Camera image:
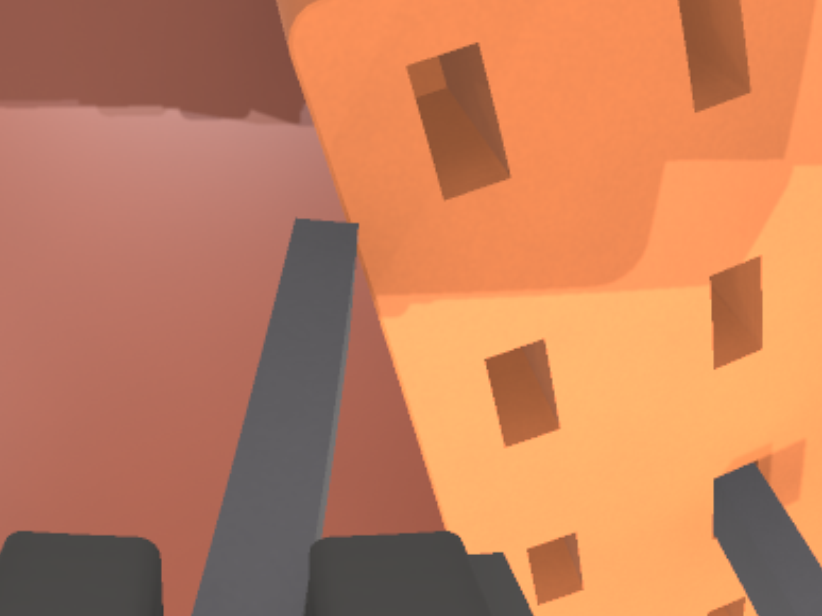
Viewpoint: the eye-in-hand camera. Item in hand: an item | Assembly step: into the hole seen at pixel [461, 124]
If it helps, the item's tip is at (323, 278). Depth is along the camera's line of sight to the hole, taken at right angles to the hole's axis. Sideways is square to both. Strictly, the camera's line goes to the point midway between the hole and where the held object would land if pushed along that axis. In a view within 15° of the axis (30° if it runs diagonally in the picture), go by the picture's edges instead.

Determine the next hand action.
Swing the item's back end 12 deg right, pivoting on its tip. Turn it 20 deg counterclockwise, as seen from its back end. Shift the item 18.7 mm right and 10.2 mm toward the camera. Then slide it straight in.
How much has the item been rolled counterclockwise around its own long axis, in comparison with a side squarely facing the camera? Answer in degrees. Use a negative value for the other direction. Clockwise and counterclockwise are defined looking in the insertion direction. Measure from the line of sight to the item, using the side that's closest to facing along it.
+5
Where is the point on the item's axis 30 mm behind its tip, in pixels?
(283, 494)
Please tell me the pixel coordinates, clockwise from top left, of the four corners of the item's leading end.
(295, 217), (358, 222), (349, 335), (291, 329)
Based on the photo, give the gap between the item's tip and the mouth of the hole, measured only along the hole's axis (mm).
1.1 mm
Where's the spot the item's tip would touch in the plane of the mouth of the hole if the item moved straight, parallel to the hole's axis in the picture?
(322, 273)
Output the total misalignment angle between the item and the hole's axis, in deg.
12 deg
